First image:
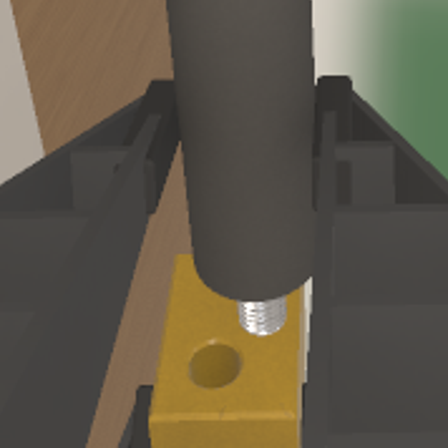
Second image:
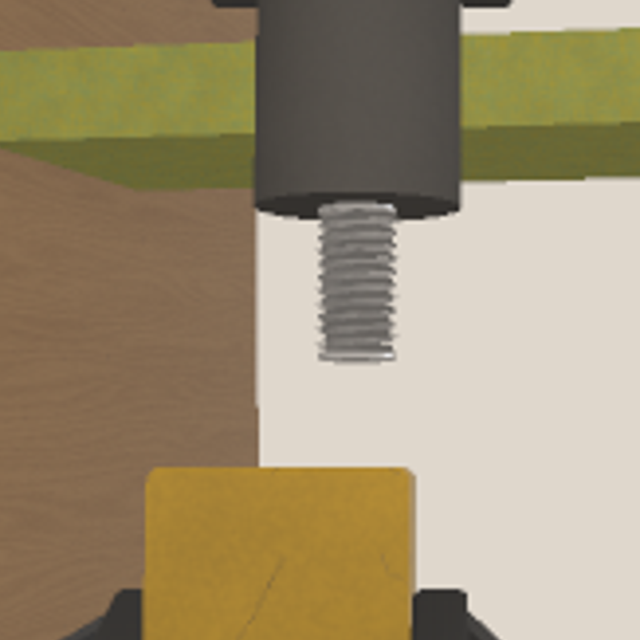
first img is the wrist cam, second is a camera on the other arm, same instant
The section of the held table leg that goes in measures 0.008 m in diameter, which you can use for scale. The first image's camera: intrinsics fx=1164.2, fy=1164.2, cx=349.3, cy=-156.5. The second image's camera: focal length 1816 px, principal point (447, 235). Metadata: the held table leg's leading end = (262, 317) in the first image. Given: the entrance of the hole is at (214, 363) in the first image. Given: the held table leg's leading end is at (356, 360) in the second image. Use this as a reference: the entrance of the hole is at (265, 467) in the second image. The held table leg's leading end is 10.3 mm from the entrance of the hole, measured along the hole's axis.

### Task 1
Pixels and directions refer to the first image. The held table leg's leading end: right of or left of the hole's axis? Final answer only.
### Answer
Right
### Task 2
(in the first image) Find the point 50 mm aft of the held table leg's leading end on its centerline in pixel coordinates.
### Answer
(244, 72)
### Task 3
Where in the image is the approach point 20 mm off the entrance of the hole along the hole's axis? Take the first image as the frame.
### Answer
(205, 277)
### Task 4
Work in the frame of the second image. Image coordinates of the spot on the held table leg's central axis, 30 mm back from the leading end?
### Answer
(358, 56)
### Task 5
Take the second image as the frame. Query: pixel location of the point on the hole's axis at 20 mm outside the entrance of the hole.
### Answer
(268, 259)
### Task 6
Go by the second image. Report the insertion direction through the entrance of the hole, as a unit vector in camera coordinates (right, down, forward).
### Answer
[0.00, 0.99, -0.13]
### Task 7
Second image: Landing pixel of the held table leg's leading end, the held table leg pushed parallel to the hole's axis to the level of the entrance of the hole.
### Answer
(356, 467)
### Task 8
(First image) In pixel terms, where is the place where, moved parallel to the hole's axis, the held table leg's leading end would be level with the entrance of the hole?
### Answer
(266, 360)
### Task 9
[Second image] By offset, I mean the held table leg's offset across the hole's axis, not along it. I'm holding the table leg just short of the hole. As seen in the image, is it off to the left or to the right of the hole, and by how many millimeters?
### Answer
To the right, 9 mm
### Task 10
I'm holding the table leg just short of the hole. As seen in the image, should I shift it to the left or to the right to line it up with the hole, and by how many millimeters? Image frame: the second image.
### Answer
To the left, 9 mm
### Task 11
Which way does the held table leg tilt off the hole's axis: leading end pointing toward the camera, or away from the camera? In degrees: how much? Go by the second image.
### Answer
0°
